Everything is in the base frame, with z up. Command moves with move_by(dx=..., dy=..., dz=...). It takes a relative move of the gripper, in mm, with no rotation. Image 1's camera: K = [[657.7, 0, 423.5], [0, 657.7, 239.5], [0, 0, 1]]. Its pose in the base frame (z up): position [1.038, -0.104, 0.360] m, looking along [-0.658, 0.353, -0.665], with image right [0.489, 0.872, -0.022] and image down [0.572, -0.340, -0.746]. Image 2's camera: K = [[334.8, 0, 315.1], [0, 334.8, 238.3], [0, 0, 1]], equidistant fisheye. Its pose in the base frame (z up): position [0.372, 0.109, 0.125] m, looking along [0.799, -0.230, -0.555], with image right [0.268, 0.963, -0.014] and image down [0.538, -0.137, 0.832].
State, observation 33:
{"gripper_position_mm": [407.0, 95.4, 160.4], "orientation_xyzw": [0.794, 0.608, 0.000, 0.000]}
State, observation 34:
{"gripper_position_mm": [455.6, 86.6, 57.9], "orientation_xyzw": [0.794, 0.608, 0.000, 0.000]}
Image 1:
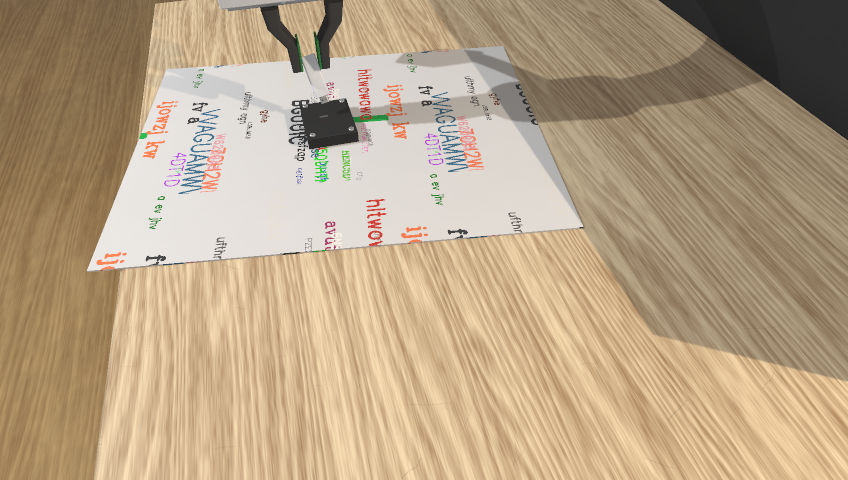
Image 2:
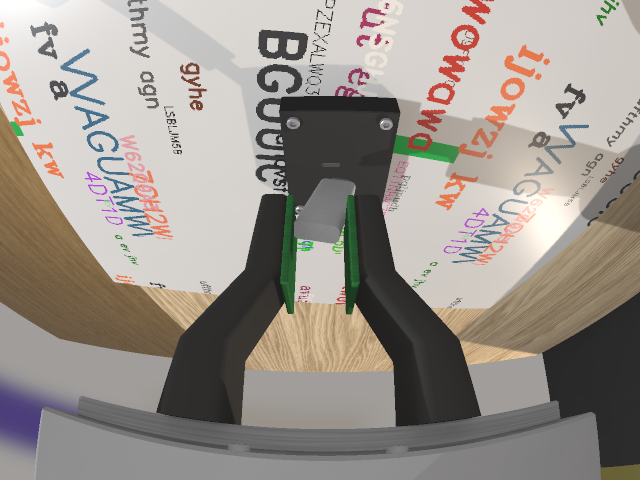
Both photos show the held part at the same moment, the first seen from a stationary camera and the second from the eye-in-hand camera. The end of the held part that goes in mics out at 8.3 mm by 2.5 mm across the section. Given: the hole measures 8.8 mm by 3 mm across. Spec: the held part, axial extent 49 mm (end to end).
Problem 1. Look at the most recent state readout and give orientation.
[0.794, 0.608, 0.000, 0.000]

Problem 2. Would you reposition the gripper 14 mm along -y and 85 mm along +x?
move_by(dx=85.0, dy=-14.0, dz=0.0)

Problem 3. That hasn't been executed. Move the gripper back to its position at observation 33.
move_by(dx=-48.6, dy=8.8, dz=102.5)
